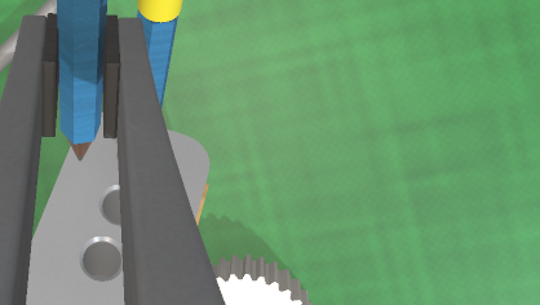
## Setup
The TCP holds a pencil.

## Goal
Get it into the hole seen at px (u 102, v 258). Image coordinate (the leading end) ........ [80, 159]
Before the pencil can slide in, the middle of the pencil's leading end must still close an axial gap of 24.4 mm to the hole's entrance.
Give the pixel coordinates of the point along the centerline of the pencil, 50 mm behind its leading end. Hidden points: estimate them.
[81, 36]
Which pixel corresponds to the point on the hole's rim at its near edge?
[101, 277]
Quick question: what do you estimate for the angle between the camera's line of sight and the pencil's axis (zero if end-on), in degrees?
27.4 deg
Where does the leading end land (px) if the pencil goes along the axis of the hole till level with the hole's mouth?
[79, 202]
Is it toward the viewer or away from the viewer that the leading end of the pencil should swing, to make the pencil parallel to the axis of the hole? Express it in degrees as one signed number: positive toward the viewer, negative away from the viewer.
+0.2
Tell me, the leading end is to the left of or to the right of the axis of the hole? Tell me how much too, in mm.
left, 6.7 mm
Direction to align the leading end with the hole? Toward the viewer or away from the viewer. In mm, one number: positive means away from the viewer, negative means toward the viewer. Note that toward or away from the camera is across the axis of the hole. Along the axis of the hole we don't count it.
-15.0
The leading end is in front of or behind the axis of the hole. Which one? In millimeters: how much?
behind, 15.0 mm
